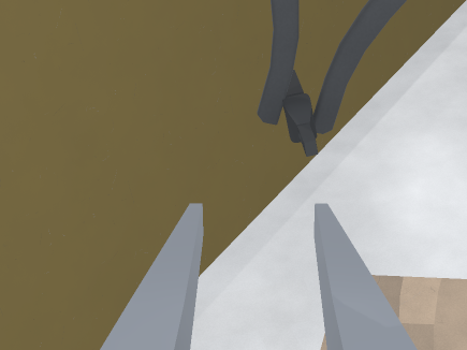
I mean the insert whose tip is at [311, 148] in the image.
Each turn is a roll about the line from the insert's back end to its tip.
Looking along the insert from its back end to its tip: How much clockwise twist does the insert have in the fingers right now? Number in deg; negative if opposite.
+26

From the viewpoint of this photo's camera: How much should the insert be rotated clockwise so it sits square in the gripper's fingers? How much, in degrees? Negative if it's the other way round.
+26
